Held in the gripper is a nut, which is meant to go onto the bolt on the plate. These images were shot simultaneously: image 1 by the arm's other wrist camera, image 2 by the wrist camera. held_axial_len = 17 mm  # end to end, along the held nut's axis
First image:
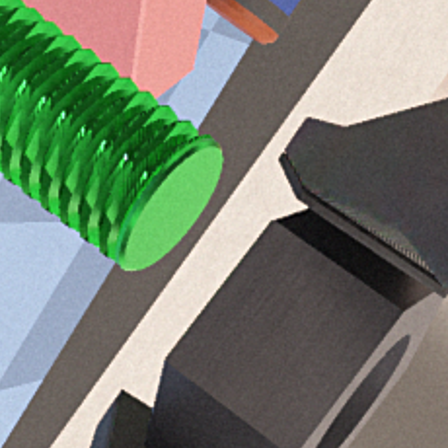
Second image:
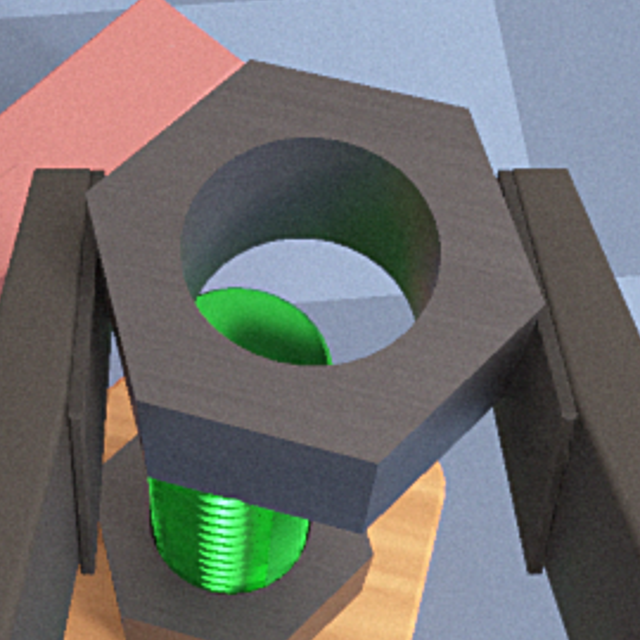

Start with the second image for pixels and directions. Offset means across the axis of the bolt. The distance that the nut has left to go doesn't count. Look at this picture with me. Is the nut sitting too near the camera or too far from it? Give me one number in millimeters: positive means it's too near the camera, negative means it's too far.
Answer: +3 mm
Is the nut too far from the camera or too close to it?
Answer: Too close to the camera, by 3 mm.
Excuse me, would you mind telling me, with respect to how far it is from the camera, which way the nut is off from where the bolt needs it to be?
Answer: Too near the camera
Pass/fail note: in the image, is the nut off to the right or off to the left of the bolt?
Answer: Off to the right
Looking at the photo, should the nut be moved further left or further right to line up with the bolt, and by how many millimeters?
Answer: Further left, 6 mm
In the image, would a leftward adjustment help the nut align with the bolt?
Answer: Yes
